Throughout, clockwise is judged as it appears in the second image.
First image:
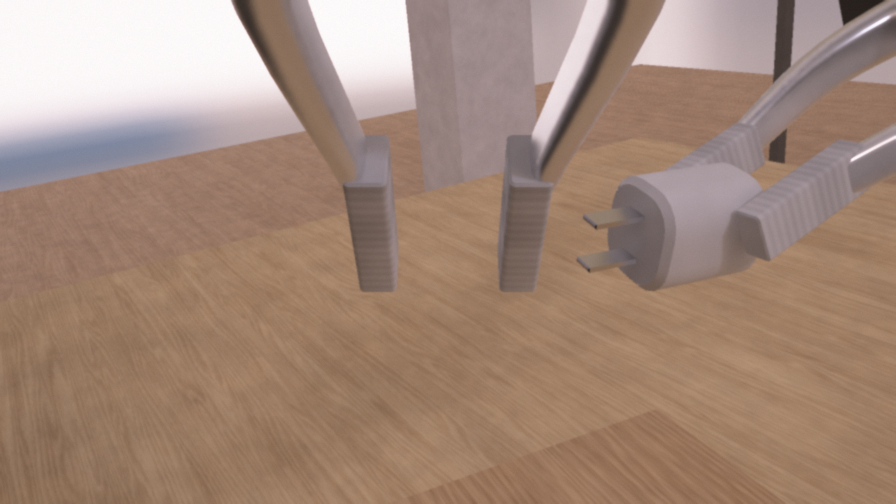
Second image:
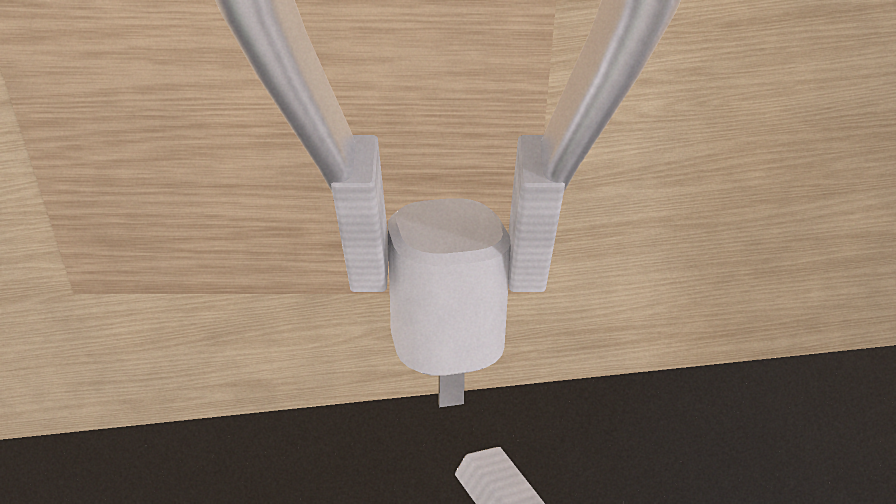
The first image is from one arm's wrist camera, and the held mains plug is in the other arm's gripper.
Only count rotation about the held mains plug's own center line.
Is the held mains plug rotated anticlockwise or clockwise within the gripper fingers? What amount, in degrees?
Anticlockwise, 13 degrees
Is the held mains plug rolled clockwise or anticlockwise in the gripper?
Anticlockwise
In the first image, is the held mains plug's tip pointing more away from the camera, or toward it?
Toward
